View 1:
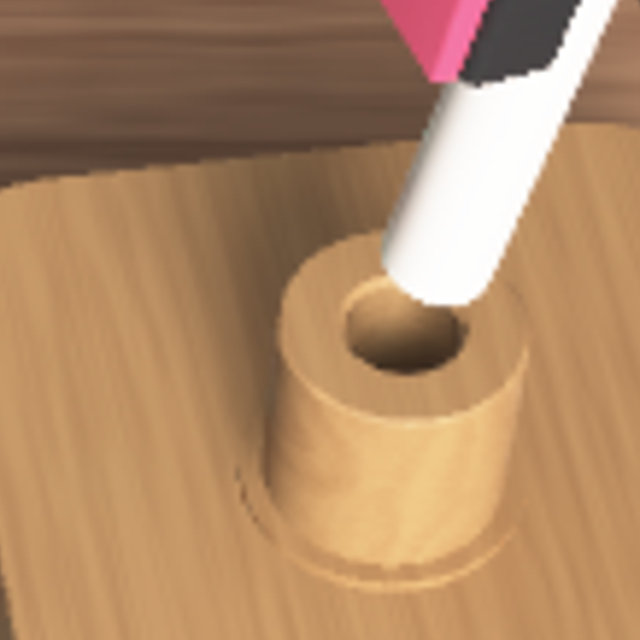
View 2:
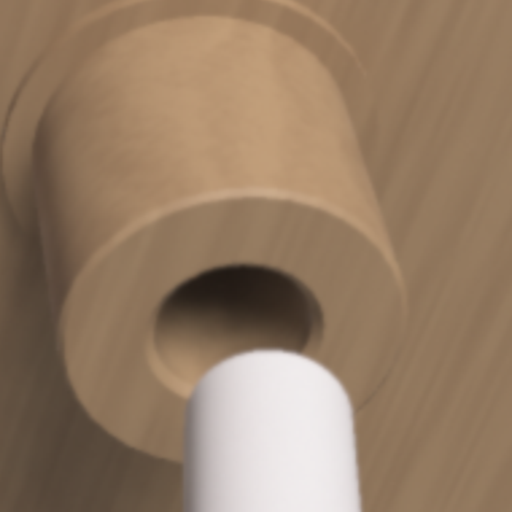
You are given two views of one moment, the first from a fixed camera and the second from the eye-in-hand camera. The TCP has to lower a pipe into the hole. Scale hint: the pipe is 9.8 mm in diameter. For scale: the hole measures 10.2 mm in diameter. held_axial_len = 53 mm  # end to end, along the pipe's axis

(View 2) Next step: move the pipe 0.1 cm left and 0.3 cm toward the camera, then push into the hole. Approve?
Not yet. That move goes the wrong way. Swing the pipe's rear end 7° right and 8° away from the camera, pivoting on its tip. Shift the pipe 0.1 cm left and 0.3 cm away from the camera. Then slide it straight in.

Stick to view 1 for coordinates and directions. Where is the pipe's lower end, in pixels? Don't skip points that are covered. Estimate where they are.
[436, 258]

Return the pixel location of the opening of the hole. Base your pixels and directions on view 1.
[403, 324]

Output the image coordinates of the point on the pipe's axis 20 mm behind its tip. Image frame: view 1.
[504, 100]

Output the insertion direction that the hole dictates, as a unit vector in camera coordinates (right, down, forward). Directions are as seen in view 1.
[-0.06, 0.52, 0.85]

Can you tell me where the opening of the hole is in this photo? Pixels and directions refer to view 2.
[234, 335]

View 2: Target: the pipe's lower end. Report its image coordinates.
[268, 422]

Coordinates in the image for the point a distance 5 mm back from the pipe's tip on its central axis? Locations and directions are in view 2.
[270, 474]

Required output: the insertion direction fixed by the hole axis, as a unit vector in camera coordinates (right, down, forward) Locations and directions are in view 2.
[-0.11, -0.49, 0.86]

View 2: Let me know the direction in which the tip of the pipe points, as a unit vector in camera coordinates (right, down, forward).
[0.03, -0.40, 0.92]

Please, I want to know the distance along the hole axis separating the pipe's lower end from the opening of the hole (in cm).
1.2 cm

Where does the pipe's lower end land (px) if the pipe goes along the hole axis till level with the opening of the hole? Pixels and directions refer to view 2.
[236, 292]

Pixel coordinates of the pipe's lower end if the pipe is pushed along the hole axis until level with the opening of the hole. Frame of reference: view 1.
[422, 352]
